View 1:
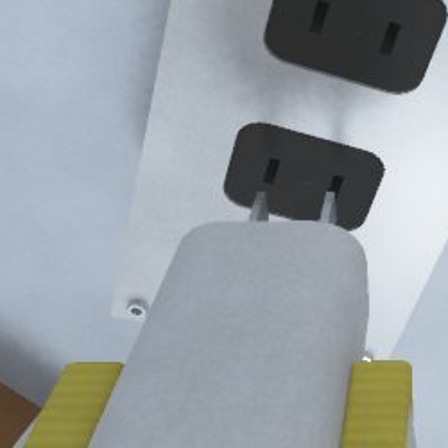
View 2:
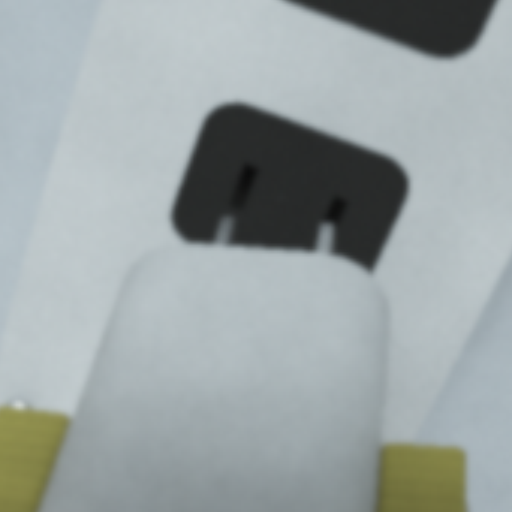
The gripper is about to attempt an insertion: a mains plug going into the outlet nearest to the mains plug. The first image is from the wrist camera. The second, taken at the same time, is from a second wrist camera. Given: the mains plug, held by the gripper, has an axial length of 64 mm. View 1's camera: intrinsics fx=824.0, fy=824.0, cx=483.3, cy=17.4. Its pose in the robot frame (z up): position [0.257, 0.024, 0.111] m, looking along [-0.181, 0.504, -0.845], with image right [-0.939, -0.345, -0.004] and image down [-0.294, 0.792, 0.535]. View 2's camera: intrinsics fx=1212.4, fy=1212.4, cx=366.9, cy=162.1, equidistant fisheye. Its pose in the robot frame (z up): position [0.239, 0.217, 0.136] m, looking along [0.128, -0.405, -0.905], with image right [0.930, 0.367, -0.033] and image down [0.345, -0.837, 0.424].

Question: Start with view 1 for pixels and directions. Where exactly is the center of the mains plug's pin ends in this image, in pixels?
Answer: [297, 204]
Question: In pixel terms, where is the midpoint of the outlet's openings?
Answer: [303, 179]
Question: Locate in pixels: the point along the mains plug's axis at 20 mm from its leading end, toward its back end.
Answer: [276, 281]
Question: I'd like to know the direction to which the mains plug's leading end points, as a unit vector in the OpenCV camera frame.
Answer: [-0.03, -0.44, 0.90]
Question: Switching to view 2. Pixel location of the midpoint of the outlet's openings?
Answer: [288, 203]
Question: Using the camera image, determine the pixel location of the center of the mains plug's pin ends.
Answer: [278, 238]
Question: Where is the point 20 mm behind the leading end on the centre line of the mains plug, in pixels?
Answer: [256, 338]
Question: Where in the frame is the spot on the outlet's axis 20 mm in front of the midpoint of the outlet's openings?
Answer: [272, 279]
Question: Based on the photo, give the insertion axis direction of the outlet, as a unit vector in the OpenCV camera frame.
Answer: [0.03, -0.42, 0.91]
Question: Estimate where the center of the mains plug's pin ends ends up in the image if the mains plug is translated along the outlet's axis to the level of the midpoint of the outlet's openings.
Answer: [283, 211]
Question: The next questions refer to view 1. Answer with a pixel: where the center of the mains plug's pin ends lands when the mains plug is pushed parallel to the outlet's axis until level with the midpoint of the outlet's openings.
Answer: [305, 175]
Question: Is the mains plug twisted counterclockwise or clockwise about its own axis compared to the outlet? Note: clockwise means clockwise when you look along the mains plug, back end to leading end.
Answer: counterclockwise
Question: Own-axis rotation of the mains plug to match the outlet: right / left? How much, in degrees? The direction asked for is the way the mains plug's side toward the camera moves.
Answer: 19° right
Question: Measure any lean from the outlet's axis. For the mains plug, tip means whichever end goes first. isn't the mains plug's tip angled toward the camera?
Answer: no
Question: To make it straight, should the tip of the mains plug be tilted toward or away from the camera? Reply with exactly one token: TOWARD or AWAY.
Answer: TOWARD
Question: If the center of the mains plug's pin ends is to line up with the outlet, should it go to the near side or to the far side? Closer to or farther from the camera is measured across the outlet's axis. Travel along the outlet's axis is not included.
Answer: far side
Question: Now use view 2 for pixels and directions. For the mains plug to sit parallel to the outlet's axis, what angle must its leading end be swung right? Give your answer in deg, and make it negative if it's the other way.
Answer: 0
